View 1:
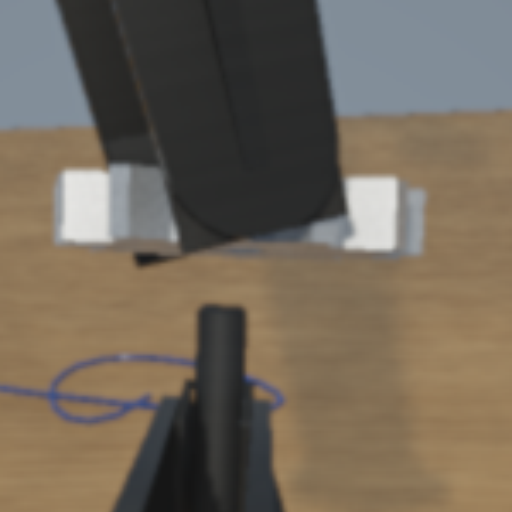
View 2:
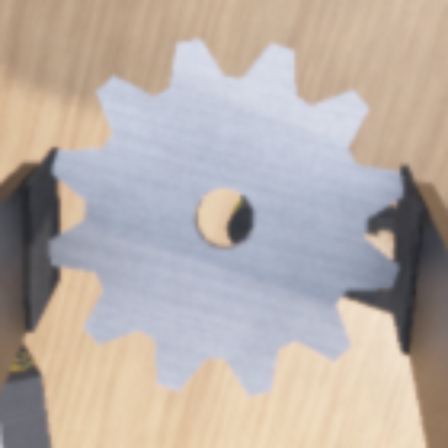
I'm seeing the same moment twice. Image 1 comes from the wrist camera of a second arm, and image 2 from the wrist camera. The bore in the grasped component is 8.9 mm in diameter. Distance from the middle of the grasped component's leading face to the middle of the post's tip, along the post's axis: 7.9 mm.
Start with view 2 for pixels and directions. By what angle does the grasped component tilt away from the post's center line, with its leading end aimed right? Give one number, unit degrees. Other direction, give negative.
0
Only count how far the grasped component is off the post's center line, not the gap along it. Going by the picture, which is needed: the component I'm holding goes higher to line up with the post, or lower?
lower
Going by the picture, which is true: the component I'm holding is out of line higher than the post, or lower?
higher
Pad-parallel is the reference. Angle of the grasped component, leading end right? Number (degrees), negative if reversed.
0
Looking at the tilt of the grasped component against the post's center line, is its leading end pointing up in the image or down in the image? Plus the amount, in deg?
0°
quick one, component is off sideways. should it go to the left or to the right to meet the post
to the right
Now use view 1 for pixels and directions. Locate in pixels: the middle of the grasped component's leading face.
(235, 250)
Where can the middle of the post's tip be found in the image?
(222, 304)
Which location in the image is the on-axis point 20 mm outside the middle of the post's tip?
(227, 161)
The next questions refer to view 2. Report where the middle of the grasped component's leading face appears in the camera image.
(226, 216)
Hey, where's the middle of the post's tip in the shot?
(248, 229)
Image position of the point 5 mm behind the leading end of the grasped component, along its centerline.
(225, 218)
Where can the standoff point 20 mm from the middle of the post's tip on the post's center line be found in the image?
(246, 236)
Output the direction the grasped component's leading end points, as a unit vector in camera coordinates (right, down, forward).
[0.04, -0.06, 1.00]
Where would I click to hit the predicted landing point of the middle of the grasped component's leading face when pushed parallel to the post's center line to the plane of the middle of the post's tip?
(228, 214)
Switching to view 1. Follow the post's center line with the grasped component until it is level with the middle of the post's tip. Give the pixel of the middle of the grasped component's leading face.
(233, 305)
